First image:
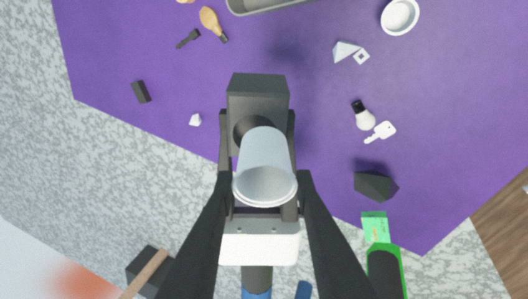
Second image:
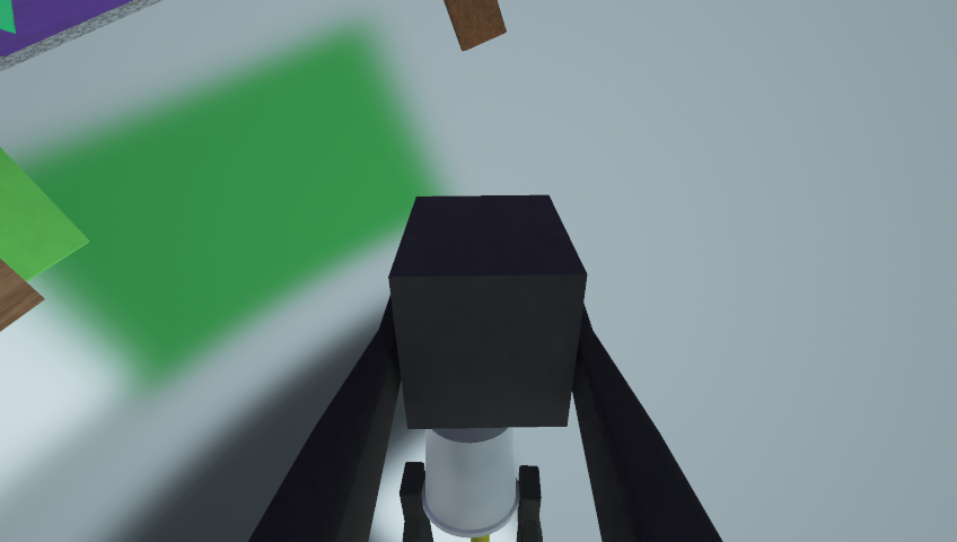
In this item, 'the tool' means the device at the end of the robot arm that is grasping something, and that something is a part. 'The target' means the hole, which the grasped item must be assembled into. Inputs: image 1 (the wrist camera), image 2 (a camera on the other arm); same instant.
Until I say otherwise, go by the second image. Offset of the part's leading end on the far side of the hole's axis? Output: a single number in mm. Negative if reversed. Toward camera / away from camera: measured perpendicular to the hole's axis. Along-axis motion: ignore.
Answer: 3

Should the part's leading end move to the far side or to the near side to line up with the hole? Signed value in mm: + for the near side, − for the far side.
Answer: 3

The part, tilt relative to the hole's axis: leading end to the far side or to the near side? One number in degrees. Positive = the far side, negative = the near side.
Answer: 9.1

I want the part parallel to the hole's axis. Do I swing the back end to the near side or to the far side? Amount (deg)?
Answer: far side, 9.1°
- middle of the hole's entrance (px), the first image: (255, 135)
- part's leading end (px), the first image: (264, 144)
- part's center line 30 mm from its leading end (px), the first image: (264, 177)
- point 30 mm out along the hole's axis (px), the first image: (253, 157)
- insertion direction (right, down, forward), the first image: [-0.01, -0.54, 0.84]
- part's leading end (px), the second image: (469, 411)
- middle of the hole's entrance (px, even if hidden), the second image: (489, 378)
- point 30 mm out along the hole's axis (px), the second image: (488, 440)
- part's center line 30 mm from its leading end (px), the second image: (470, 476)
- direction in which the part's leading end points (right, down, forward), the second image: [0.00, -0.94, -0.34]
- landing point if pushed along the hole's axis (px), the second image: (468, 372)
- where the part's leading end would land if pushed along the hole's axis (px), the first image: (263, 132)
